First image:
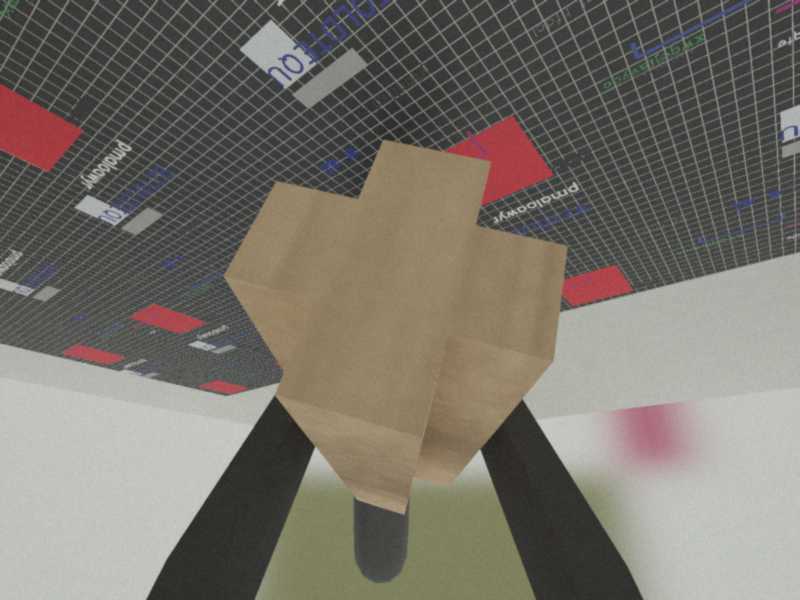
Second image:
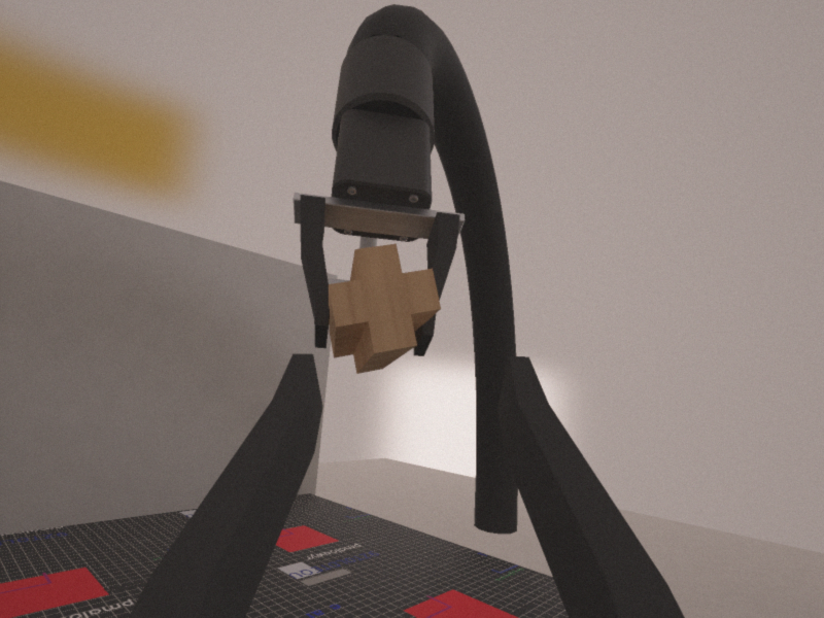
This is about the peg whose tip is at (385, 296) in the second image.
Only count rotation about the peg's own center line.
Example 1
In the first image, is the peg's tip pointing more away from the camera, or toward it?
away
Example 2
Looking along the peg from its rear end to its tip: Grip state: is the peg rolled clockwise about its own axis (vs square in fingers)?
yes
